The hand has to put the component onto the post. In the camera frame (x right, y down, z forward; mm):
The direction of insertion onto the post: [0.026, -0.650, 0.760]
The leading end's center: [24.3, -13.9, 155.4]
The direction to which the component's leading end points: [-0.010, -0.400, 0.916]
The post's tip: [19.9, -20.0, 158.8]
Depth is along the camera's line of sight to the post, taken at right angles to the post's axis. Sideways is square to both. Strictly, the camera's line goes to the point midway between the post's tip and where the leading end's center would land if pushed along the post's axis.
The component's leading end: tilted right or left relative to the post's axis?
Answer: Left
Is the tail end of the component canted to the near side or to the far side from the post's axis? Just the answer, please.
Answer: Near side
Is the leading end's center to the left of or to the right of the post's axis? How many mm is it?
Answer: Right, 4 mm
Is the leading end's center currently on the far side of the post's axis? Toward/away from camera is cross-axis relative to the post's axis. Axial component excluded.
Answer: Yes
